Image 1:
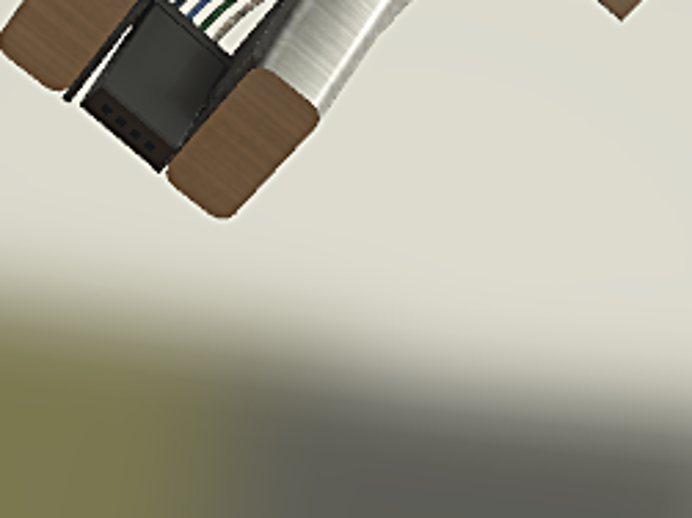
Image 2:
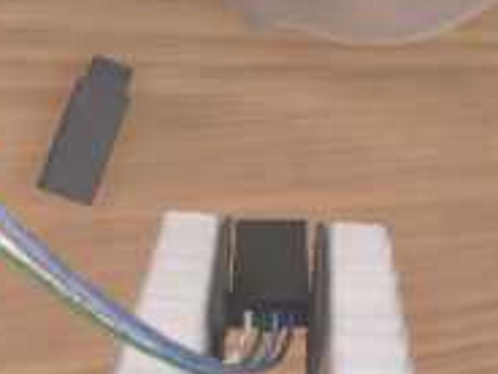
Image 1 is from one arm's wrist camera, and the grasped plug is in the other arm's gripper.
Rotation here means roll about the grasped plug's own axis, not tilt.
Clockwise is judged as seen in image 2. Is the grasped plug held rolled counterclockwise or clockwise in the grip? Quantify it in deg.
Counterclockwise, 4.4 degrees
